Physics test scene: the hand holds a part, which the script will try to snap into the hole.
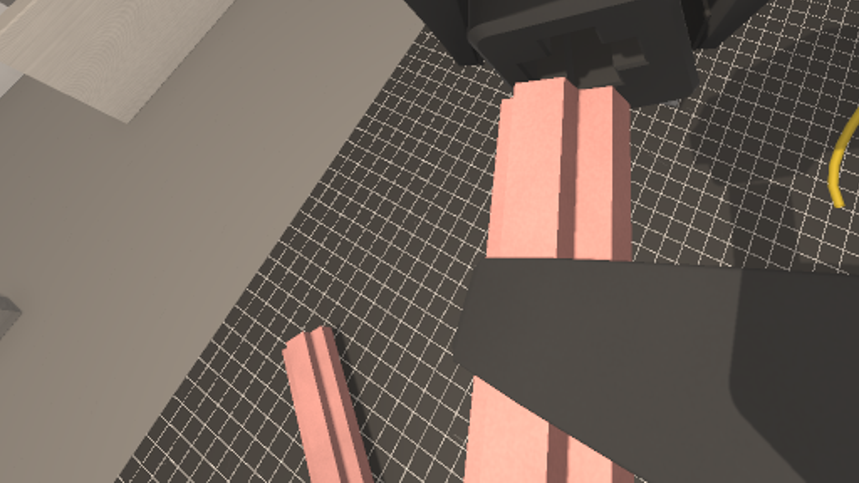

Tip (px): [565, 102]
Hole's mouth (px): [583, 63]
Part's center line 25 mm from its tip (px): [560, 206]
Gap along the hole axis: 9.0 mm
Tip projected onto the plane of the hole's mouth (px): [562, 69]
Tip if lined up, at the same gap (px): [587, 96]
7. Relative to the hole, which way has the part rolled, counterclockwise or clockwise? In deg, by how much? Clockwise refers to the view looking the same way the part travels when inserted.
6.7° counterclockwise
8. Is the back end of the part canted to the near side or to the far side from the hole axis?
Far side
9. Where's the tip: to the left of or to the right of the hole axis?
Left
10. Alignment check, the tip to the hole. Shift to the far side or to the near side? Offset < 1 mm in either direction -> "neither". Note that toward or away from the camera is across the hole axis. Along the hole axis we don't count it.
Near side
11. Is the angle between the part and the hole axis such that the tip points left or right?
Right
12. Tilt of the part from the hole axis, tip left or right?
Right
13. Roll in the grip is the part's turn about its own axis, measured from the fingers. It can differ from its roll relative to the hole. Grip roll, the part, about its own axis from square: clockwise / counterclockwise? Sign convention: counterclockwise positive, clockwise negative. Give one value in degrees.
6.4
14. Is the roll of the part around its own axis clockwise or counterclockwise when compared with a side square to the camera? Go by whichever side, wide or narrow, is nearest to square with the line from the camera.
Counterclockwise
